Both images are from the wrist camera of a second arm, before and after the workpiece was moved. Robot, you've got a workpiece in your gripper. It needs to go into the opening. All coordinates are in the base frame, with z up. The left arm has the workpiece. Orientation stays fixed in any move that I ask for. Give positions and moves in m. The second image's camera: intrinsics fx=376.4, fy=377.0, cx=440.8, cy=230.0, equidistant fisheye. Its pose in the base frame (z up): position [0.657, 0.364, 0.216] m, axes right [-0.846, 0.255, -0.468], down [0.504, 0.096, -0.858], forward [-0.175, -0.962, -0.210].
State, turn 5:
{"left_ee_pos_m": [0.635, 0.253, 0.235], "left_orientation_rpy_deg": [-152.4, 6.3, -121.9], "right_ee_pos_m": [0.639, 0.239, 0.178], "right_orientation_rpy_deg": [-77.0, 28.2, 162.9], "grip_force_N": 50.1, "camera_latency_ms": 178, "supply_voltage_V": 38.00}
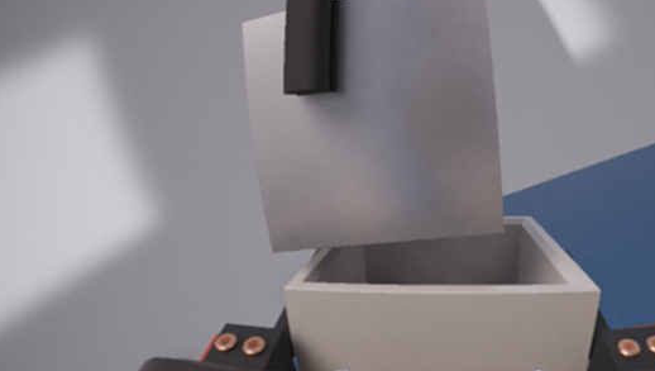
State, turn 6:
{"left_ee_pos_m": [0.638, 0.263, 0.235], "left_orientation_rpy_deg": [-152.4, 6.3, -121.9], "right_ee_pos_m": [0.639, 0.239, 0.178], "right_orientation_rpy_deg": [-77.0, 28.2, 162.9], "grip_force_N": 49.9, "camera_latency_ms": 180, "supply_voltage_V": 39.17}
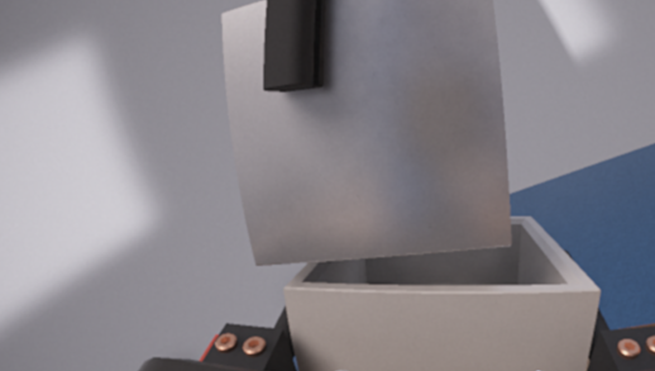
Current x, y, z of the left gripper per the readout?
[0.638, 0.263, 0.235]
